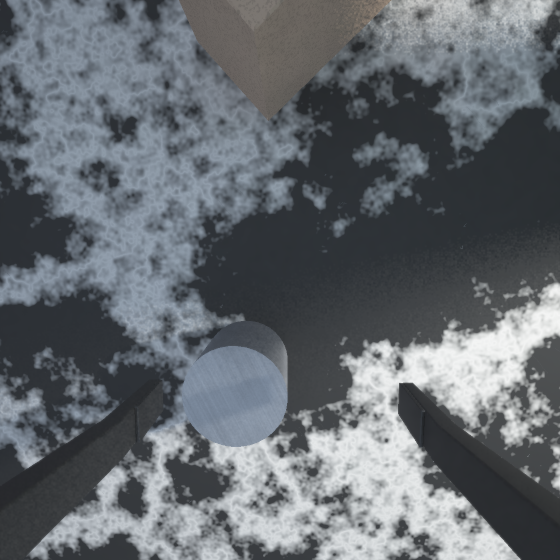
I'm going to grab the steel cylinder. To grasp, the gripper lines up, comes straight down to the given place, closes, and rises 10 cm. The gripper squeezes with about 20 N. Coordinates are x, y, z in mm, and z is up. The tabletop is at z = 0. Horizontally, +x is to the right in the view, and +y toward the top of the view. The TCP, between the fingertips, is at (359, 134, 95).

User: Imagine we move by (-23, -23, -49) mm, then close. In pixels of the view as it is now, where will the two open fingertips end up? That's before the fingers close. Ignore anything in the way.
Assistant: (155, 392) and (321, 394)

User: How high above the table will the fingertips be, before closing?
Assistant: 46 mm

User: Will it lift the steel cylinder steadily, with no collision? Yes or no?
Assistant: Yes
